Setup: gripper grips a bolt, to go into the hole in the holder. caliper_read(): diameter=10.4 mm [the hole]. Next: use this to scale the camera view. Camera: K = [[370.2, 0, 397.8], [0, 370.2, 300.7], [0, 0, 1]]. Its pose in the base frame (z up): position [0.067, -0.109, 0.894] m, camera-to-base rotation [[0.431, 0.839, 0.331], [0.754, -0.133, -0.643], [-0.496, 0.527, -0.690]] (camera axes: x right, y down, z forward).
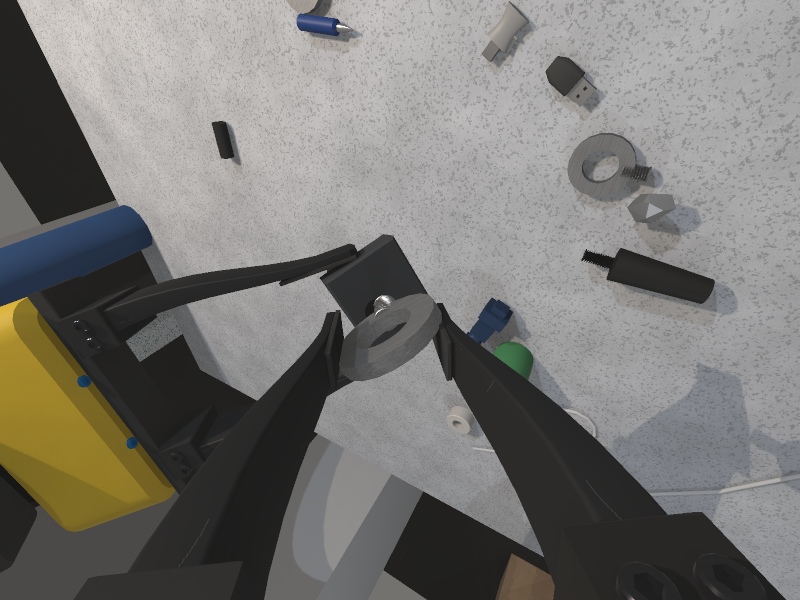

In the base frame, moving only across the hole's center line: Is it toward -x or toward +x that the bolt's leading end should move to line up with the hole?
+x
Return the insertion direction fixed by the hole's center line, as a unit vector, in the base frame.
[0.00, -0.81, -0.59]
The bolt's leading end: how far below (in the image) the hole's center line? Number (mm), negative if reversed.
-3
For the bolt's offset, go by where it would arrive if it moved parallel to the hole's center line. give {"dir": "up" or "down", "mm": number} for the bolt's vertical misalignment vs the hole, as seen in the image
{"dir": "up", "mm": 3}
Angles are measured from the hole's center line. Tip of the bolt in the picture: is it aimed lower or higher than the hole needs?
higher
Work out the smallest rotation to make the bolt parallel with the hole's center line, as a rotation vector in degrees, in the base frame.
[-16, 0, 0]
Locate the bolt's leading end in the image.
(385, 305)
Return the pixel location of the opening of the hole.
(377, 310)
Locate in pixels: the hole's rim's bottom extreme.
(377, 322)
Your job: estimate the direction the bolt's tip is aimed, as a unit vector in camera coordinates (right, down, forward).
[-0.06, -0.34, 0.94]
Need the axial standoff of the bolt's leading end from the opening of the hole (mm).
3 mm
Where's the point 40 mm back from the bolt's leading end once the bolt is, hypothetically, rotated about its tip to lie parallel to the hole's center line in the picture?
(419, 332)
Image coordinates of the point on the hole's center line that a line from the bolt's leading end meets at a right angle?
(379, 312)
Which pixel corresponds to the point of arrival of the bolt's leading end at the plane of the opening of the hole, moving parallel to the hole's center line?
(383, 303)
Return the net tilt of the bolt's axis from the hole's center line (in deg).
16°
